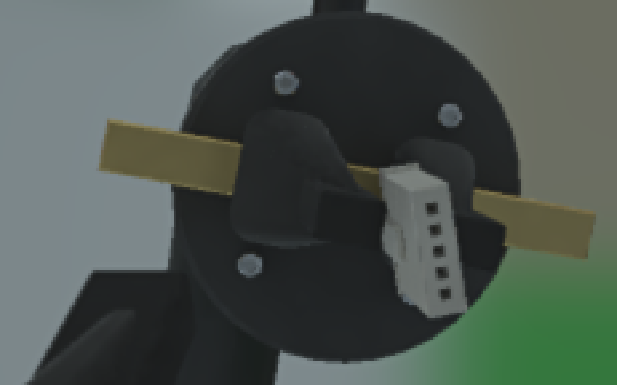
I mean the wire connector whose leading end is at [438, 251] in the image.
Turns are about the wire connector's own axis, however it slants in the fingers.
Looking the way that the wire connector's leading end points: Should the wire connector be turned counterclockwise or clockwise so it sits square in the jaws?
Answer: counterclockwise
